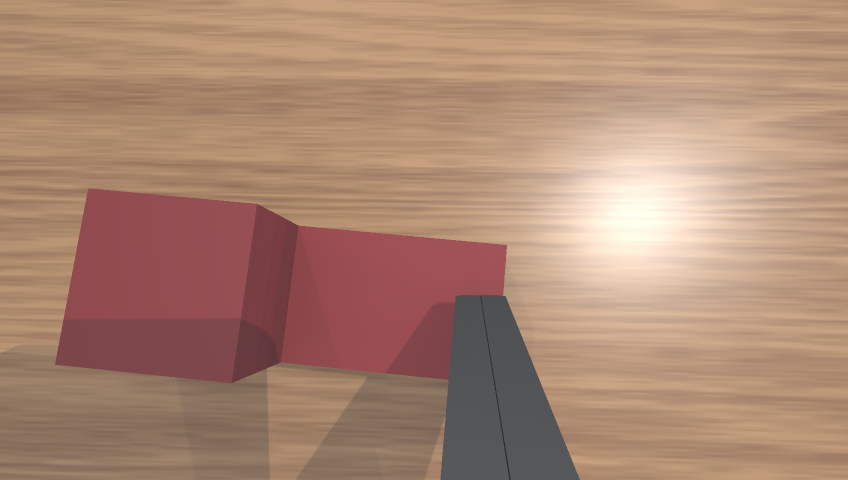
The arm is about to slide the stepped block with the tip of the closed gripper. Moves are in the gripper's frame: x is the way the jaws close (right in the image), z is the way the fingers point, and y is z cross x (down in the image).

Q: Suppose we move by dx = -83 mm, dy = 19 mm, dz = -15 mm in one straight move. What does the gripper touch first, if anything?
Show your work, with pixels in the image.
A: Path of the gripper's tip: (478, 310) to (111, 416)
Height above the table: 15 mm to 15 mm
After 43 mm, a finger hits the stepped block at (253, 372).
Answer: The stepped block
